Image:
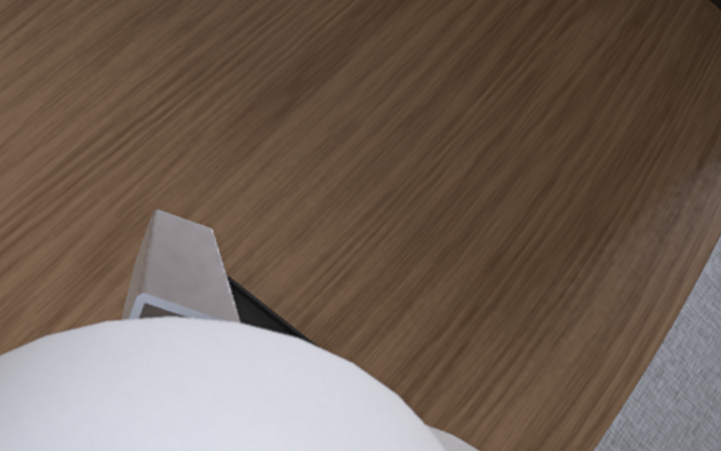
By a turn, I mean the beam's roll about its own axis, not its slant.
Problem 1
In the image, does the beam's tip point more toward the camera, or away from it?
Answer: Away

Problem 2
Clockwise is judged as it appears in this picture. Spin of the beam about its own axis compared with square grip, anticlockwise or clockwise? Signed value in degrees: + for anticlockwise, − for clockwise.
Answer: -19

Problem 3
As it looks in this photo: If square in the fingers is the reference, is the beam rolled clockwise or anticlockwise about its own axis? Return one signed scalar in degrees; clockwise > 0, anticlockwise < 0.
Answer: +19

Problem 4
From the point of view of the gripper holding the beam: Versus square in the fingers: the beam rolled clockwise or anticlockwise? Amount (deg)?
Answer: Clockwise, 19°
